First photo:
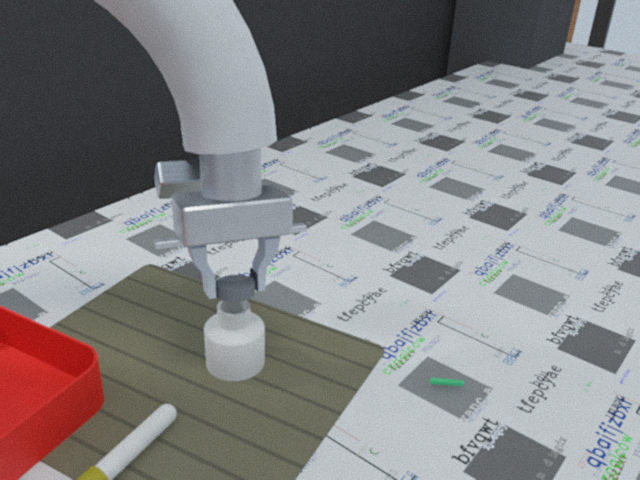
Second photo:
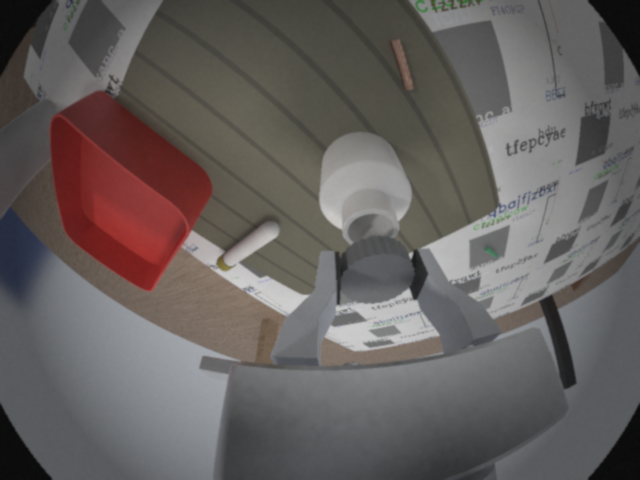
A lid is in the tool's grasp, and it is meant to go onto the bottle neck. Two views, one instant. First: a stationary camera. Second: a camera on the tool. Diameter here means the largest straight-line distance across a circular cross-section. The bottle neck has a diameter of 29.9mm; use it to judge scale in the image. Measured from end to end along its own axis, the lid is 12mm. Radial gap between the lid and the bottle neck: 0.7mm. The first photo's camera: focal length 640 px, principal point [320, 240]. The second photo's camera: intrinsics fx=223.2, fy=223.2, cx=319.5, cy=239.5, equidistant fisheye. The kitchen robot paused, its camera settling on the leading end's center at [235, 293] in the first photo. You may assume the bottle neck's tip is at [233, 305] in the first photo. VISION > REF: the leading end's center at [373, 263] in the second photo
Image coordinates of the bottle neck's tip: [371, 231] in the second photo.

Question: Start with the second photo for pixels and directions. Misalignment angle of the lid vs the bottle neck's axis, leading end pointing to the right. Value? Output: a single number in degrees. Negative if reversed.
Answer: -4

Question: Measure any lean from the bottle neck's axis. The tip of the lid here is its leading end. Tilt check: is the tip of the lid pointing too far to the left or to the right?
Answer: left

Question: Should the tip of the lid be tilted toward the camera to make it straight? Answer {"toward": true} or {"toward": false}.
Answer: {"toward": true}

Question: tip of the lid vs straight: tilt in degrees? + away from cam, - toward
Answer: +9°

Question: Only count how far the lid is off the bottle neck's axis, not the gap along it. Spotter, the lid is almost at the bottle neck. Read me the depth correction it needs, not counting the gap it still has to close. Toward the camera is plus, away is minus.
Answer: +5.4 mm

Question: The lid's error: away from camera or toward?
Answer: Away from the camera.

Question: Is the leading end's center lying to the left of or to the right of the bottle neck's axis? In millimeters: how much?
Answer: 0.8 mm left
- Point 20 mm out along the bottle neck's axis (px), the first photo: [233, 287]
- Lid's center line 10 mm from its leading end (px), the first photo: [235, 283]
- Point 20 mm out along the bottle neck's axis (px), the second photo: [375, 262]
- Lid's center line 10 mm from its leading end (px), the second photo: [377, 279]
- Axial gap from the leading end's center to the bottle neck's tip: 16.7 mm
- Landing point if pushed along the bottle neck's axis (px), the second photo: [370, 238]
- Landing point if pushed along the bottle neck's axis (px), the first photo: [235, 309]

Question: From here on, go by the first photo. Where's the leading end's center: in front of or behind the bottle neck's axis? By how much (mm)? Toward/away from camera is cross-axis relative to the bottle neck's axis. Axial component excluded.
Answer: 5.1 mm in front

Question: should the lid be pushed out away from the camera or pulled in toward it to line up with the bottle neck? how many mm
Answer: pushed out away from the camera, 5.1 mm
